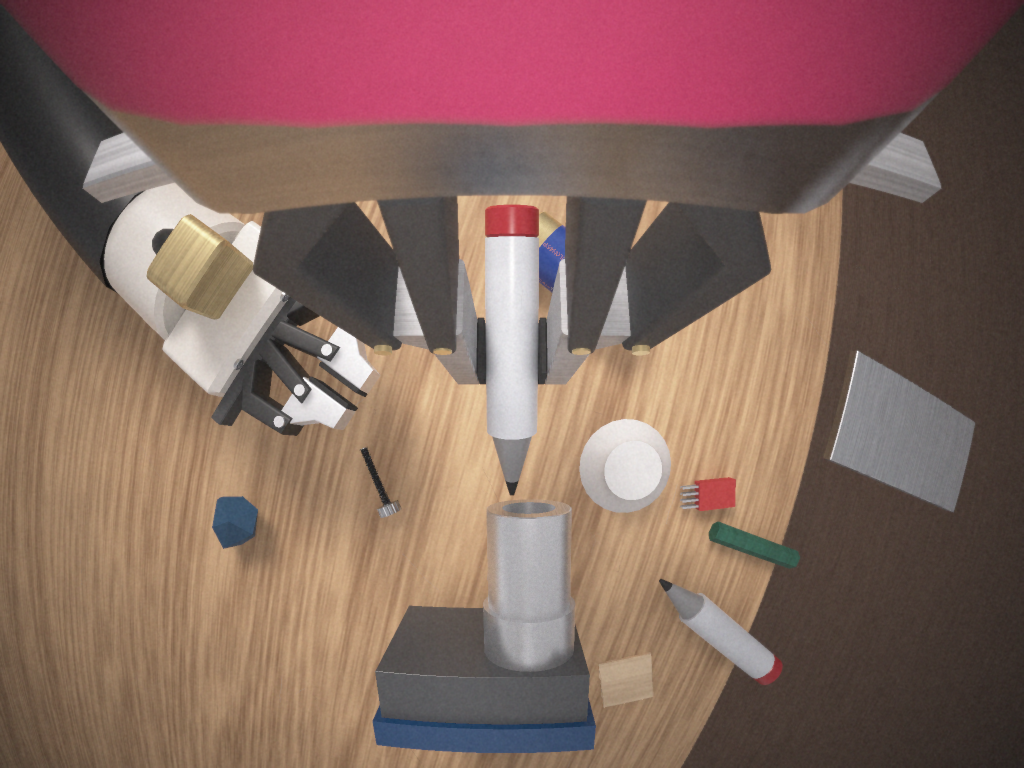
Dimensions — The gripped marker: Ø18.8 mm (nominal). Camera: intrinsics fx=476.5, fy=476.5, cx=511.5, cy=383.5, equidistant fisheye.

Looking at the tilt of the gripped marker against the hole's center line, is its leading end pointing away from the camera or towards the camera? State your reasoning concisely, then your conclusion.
If it were straight, the gripped marker would be seen about 79° from end-on
It's seen about 62° from end-on
Its tail end leans 79 - 62 = 17° towards the camera, so its leading end points away from the camera
=> away
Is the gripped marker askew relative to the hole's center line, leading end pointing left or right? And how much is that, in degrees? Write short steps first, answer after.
Leading end at [512, 494]
50 mm back along its center line: [512, 370]
If it were straight, that would be at [510, 367]
The difference has a component of 1.8 px right
At about 2.66 px/mm, that's 1.8 / 2.66 = 0.7 mm
Its tail end leans asin(0.7 / 50) = 1° that way, so its leading end points left
=> left, 1°
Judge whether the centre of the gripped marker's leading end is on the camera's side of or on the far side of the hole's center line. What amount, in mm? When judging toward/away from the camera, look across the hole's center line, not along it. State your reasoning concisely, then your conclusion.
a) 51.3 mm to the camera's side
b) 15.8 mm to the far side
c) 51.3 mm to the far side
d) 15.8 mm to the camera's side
Leading end at [512, 494], hole at [528, 507]
Gap along the axis ≈ 1.8 mm
Pushed straight in, it lands at [512, 499]
Its miss has a component of 8.7 px away from the camera
Scale that way ≈ 0.55 px/mm
Offset = 8.7 / 0.55 = 15.8 mm
=> b
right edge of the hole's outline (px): [555, 507]
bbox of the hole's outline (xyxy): [502, 502, 555, 513]
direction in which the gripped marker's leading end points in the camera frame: [0.00, 0.97, 0.25]
